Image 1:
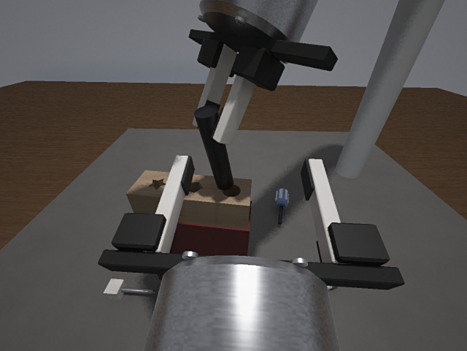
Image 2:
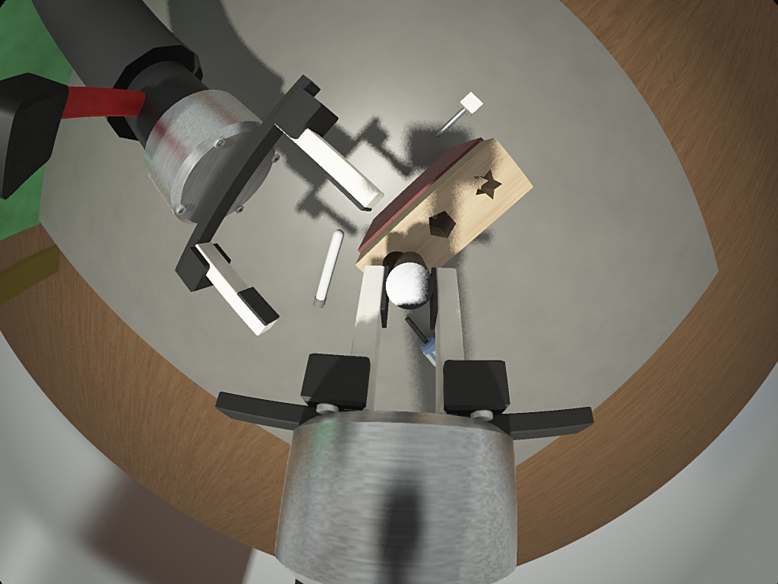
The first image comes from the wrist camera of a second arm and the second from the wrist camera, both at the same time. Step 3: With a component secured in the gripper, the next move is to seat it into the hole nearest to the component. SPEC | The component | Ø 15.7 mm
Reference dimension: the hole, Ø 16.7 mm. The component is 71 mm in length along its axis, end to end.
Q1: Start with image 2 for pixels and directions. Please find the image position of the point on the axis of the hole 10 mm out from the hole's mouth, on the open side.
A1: [396, 271]
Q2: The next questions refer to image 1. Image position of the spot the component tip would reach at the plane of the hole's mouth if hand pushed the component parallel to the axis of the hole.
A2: [225, 186]
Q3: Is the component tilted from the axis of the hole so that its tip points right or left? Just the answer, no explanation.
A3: right
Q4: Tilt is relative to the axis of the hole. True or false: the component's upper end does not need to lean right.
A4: false
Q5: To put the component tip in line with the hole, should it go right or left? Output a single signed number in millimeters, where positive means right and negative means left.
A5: 5.6
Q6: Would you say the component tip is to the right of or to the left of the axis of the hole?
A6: left
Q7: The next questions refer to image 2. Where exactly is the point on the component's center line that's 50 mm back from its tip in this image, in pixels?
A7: [410, 277]
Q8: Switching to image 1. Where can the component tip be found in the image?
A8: [225, 183]
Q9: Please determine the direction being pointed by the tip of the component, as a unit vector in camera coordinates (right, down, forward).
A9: [0.14, 0.68, 0.72]
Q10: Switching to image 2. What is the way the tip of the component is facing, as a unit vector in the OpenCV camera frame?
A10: [0.07, -0.19, 0.98]
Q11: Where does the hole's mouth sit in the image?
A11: [396, 265]
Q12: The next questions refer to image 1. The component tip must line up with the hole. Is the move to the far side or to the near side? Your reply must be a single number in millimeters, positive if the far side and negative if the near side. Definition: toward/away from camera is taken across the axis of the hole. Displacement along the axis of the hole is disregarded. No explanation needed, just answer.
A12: -5.4
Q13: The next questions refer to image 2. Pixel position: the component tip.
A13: [410, 265]
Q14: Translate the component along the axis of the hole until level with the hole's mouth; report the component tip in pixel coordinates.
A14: [410, 263]
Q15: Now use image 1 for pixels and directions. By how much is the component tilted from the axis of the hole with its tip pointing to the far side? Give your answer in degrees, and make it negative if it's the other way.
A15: 10
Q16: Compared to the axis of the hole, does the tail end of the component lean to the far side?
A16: no
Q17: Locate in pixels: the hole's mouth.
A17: [231, 190]
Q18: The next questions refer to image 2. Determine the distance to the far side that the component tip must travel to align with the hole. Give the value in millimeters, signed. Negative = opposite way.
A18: 0.9
